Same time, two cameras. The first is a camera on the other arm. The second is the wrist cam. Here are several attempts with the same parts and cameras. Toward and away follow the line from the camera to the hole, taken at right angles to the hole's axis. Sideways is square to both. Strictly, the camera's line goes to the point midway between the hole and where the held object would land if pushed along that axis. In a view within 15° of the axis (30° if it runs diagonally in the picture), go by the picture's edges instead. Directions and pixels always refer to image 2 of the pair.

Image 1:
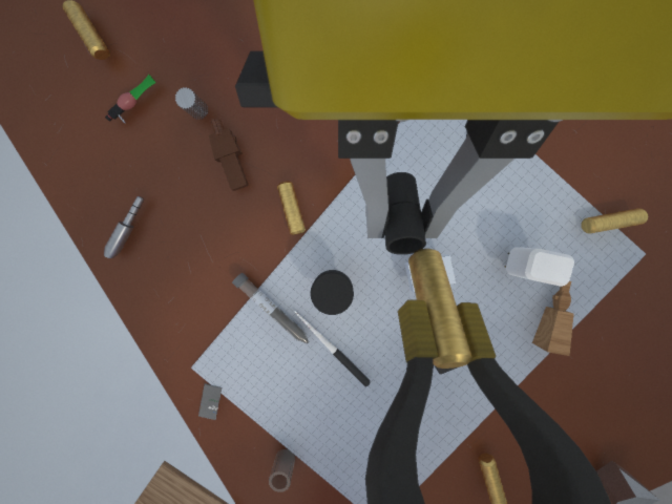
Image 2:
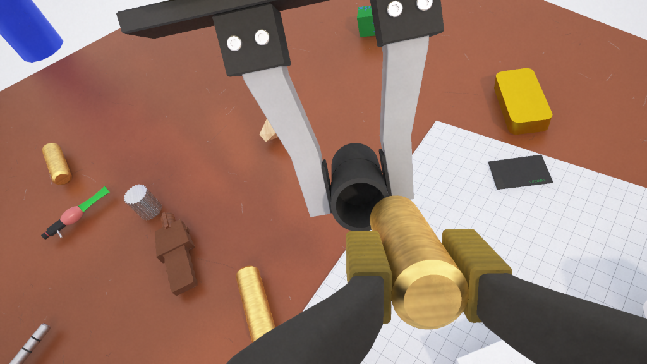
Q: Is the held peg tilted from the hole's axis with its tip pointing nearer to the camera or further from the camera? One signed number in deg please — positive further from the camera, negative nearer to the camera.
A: +7.7
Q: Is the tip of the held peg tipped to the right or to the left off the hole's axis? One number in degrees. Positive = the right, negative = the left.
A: -2.4
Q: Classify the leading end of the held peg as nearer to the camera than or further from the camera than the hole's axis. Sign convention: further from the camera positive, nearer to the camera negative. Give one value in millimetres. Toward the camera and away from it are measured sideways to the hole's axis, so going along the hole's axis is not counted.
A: +5.0
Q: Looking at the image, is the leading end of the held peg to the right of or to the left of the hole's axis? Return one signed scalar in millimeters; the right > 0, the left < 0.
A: +8.9

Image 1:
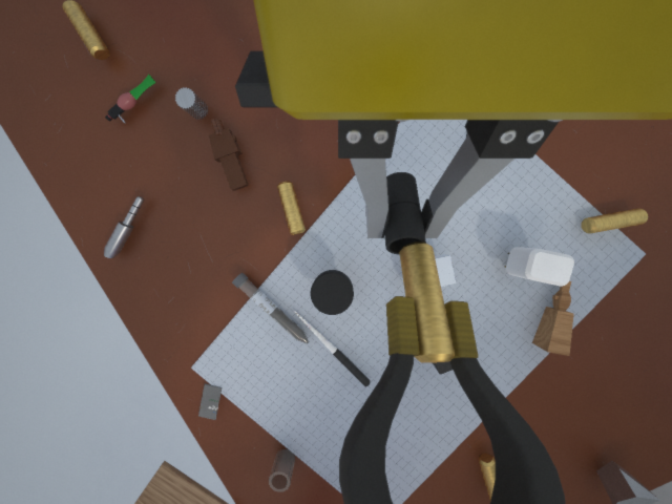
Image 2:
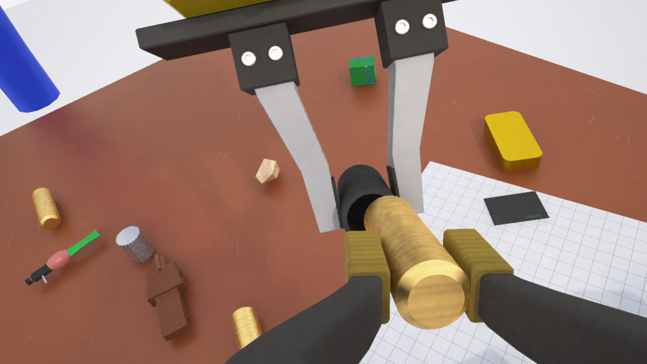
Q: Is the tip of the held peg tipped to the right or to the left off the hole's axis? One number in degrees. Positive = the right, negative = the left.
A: -1.6
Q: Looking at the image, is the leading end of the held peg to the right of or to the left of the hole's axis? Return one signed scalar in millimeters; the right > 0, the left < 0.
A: +4.2

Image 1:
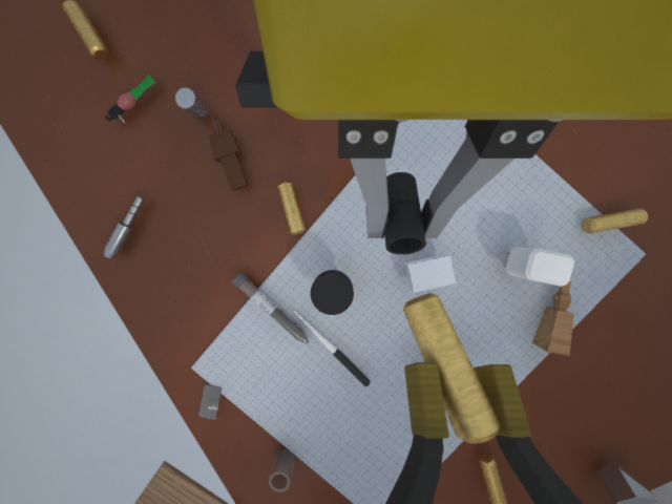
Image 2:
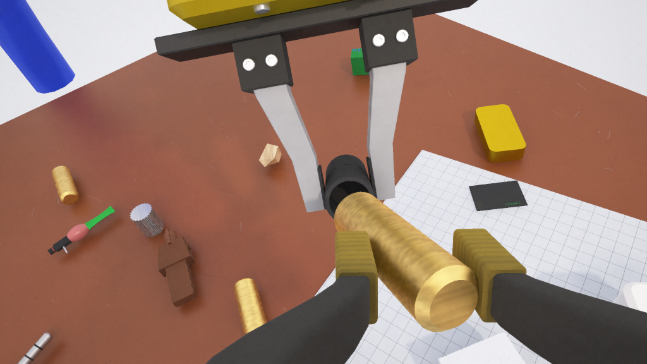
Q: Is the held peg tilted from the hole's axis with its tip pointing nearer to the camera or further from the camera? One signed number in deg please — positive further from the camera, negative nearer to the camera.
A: -5.0
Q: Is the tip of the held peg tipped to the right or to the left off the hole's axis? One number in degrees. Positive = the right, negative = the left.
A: -19.0
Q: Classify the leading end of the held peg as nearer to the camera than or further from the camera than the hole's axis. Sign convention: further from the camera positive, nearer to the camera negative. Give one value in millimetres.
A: -4.8
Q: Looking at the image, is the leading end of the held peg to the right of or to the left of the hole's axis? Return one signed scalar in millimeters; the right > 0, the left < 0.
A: +1.0

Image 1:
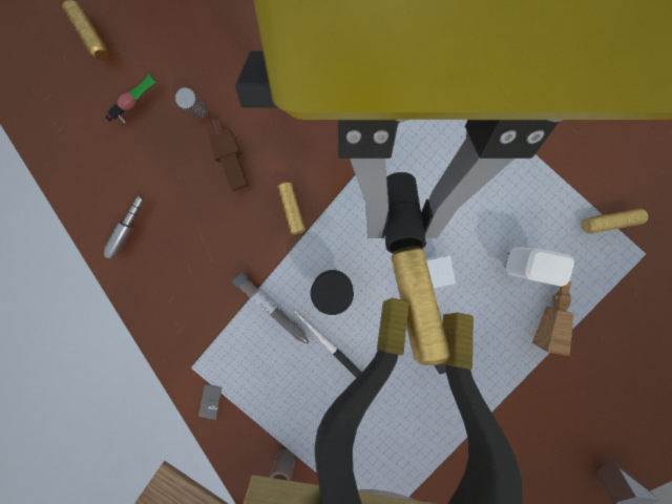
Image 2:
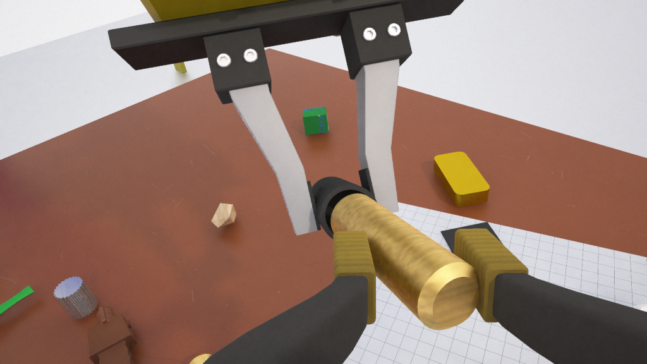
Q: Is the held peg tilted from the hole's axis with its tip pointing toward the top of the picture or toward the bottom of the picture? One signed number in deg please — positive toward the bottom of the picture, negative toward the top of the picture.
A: -11.5
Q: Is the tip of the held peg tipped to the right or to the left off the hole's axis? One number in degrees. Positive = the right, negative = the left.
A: -13.1
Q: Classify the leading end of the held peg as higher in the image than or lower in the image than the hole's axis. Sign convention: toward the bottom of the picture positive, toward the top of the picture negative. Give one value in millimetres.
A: 0.0
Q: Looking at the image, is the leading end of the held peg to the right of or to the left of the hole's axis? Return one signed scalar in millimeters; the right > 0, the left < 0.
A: 0.0

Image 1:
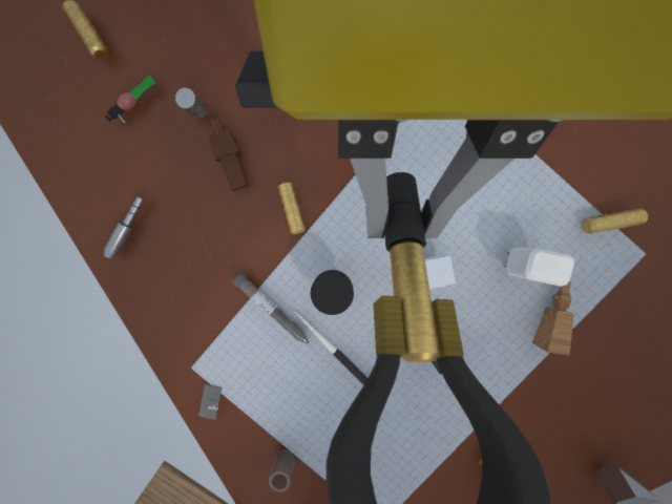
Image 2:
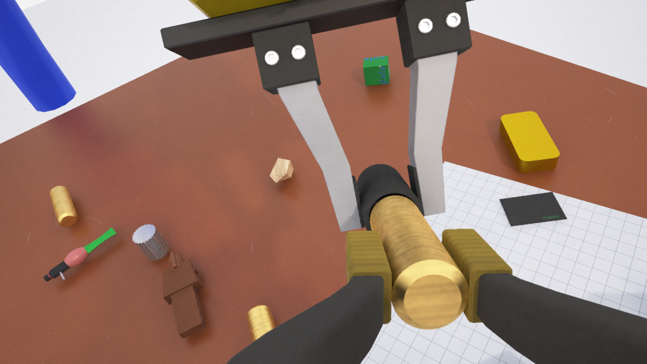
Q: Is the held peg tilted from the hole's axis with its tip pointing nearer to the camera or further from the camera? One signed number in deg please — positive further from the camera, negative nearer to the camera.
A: 0.0
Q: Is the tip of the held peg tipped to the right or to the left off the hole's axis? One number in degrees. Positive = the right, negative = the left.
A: 0.0
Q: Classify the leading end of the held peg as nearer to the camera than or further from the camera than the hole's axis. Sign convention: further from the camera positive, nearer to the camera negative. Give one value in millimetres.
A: 0.0
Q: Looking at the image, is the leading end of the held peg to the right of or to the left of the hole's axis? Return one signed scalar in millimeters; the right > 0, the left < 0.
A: 0.0
